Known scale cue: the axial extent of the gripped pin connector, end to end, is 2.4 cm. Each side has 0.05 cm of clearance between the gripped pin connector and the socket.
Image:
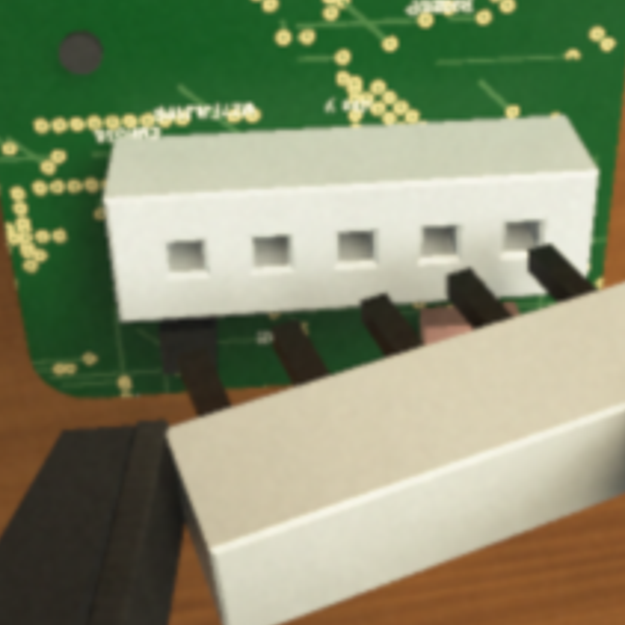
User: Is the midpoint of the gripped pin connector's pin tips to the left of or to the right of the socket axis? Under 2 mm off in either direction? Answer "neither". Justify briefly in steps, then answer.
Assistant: Leading end at (373, 307), socket at (355, 249)
Gap along the axis ≈ 11.3 mm
Pushed straight in, it lands at (360, 238)
Its miss has a component of 6.5 px to the right
Scale that way ≈ 10.61 px/mm
Offset = 6.5 / 10.61 = 0.6 mm
So: neither
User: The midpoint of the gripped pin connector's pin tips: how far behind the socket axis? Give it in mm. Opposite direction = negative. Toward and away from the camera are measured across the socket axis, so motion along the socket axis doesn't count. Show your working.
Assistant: Leading end at (373, 307), socket at (355, 249)
Gap along the axis ≈ 11.3 mm
Pushed straight in, it lands at (360, 238)
Its miss has a component of 9.9 px toward the viewer
Scale that way ≈ 8.98 px/mm
Offset = 9.9 / 8.98 = 1.1 mm
So: -1.1
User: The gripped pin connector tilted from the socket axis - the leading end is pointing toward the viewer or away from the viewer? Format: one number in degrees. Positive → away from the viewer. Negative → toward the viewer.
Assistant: -4
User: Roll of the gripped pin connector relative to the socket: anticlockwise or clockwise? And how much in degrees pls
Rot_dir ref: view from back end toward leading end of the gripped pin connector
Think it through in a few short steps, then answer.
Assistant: Across its leading end, its midline runs from (178, 366) to (550, 253)
Matched to the socket, that would run from (177, 354) to (550, 264)
So it's rolled about 4° anticlockwise
So: 4° anticlockwise
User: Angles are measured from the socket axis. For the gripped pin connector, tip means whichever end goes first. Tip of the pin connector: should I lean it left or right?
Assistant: Right.
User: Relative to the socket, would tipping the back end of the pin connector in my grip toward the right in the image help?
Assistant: No
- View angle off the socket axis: 33°
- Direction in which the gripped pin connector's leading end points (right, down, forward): [-0.37, -0.47, 0.80]
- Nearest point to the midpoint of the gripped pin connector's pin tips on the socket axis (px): (368, 318)
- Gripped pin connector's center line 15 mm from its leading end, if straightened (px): (396, 423)
